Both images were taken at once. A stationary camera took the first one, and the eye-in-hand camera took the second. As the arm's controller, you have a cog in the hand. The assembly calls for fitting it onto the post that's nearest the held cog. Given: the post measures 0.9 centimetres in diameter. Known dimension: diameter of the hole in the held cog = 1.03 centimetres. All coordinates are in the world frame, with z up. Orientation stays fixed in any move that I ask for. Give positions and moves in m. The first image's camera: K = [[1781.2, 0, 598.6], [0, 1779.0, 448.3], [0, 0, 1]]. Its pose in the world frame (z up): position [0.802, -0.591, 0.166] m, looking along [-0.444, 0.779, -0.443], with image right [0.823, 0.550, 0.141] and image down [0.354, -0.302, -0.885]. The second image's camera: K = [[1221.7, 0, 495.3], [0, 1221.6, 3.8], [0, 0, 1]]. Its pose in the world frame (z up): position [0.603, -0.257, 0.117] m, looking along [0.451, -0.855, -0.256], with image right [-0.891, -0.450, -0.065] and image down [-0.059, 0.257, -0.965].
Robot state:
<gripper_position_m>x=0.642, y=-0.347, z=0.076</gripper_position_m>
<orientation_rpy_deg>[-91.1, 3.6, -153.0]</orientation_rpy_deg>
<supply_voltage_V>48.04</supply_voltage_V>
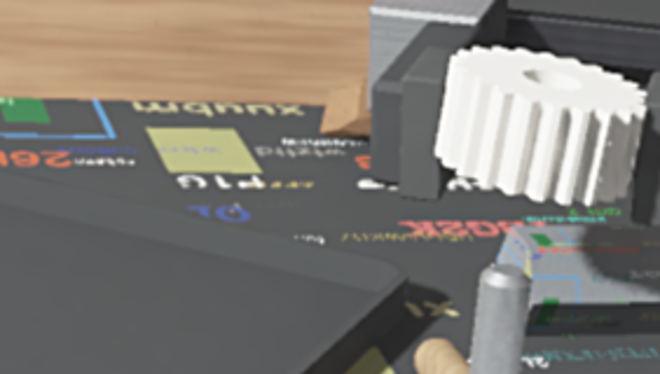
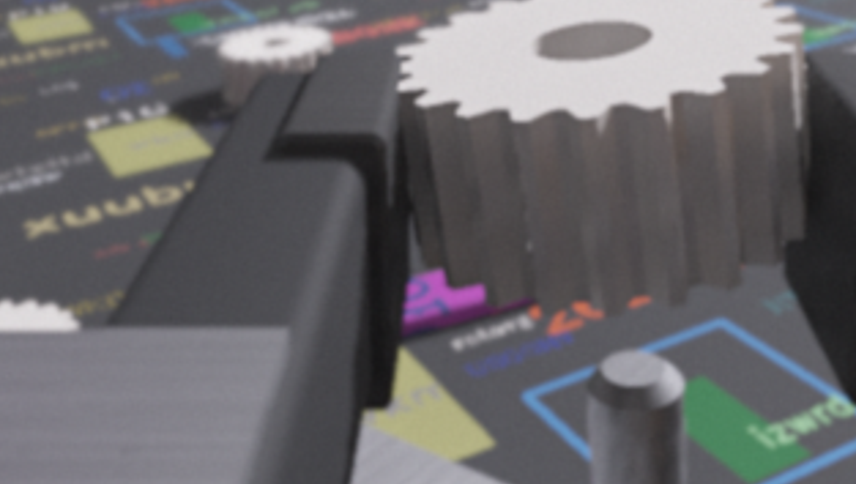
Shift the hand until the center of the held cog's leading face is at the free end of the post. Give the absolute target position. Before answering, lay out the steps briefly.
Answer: Now at x=0.642, y=-0.347, z=0.076
Move by x=0.000, y=-0.004, z=-0.018
x: 0.642 + 0.000 = 0.642
y: -0.347 - 0.004 = -0.351
z: 0.076 - 0.018 = 0.058
Final answer: x=0.642, y=-0.351, z=0.058
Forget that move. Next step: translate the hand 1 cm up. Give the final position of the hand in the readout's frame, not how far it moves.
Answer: x=0.642, y=-0.347, z=0.086
